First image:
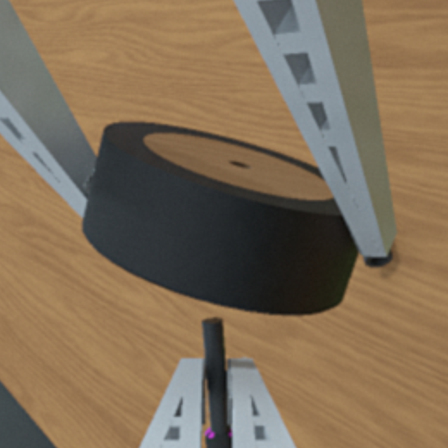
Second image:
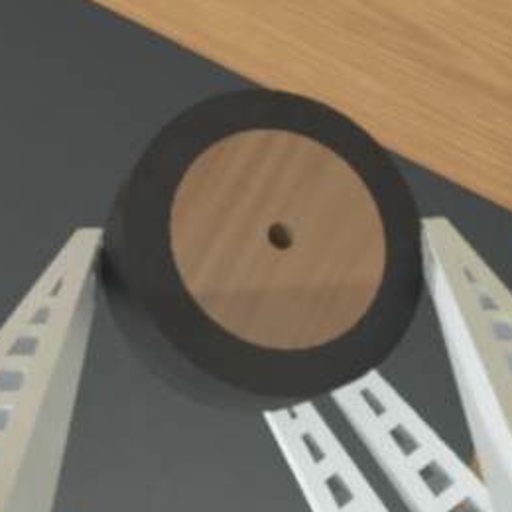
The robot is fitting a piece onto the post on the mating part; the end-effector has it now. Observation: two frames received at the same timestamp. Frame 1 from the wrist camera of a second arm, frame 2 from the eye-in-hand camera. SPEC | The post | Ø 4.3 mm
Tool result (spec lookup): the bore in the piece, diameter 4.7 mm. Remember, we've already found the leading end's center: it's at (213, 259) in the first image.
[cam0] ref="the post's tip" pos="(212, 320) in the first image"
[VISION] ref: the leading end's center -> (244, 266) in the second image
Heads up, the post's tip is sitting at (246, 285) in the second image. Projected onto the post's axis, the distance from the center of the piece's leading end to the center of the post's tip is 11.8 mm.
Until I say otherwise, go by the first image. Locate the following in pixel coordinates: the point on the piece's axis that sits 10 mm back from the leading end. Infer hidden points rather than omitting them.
(227, 211)

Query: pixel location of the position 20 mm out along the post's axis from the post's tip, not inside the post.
(204, 219)

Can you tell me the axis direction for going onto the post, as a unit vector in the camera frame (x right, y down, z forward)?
[0.08, 0.96, 0.27]

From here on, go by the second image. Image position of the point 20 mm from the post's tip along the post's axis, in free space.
(243, 270)

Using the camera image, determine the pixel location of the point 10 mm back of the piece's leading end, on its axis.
(262, 251)

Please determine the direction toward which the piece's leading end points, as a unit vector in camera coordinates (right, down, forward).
[-0.32, 0.33, 0.89]

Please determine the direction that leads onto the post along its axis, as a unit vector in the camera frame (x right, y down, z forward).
[0.01, 0.23, 0.97]

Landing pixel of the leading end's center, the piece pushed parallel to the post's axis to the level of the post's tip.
(245, 275)

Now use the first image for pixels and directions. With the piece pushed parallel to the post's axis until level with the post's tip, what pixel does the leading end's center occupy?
(217, 317)

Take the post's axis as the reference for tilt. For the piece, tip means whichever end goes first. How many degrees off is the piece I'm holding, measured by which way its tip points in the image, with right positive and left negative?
-20°

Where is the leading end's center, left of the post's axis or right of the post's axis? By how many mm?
1.1 mm right

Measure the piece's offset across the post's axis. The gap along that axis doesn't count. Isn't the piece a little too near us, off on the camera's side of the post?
No

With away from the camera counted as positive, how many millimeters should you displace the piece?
-1.6 mm

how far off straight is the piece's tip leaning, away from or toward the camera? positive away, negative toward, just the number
+6°

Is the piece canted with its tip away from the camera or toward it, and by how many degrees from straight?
Tip away from the camera, 6°
